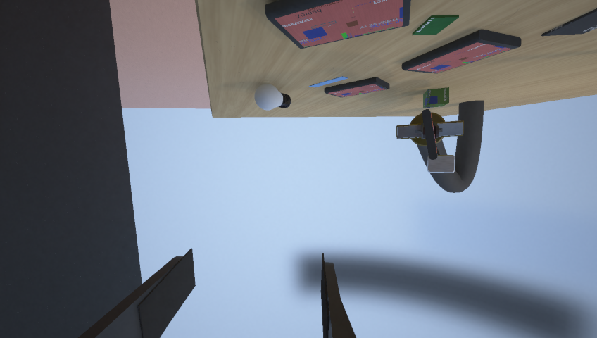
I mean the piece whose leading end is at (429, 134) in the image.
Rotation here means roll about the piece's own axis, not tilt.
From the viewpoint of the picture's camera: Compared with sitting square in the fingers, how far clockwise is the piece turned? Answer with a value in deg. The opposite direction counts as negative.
-8.5
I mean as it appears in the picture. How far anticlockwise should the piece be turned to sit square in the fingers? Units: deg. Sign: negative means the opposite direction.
-8.5
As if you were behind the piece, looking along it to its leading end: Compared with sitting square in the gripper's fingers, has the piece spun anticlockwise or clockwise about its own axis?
clockwise
